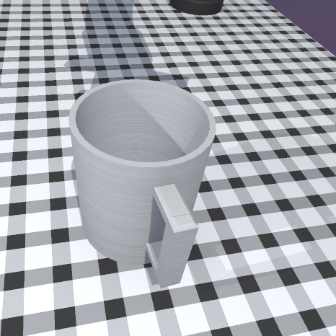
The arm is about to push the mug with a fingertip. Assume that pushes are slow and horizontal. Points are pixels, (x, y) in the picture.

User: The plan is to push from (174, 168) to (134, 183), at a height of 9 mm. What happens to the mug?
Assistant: It slides, and turns counterclockwise by about 30° (seen from above).
